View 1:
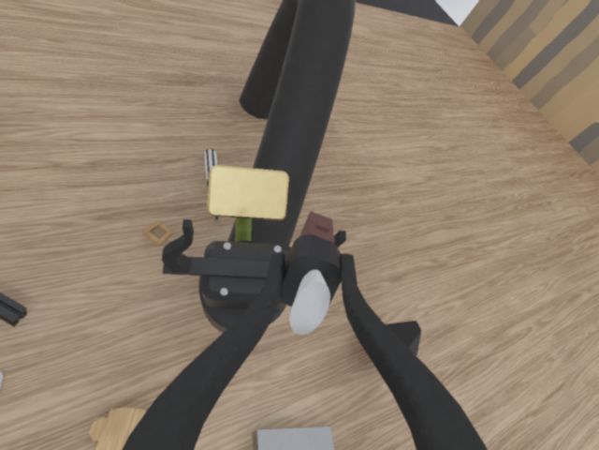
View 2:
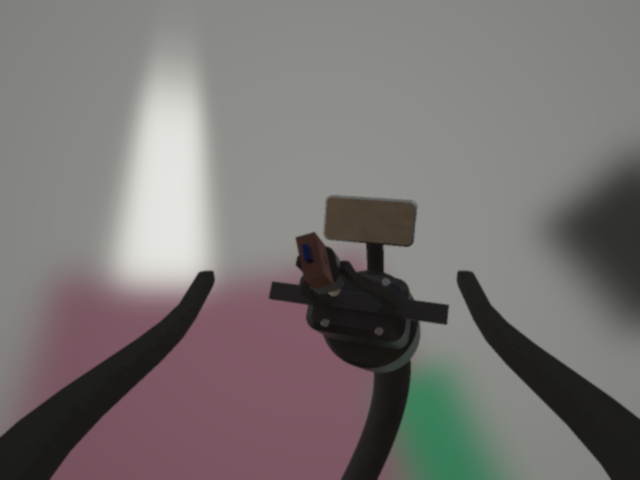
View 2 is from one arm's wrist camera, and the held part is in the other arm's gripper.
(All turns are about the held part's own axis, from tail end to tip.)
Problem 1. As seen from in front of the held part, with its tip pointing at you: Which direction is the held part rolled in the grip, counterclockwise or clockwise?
counterclockwise
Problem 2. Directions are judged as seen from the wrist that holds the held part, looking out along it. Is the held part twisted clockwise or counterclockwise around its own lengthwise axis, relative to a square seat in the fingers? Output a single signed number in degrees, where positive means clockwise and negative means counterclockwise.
22
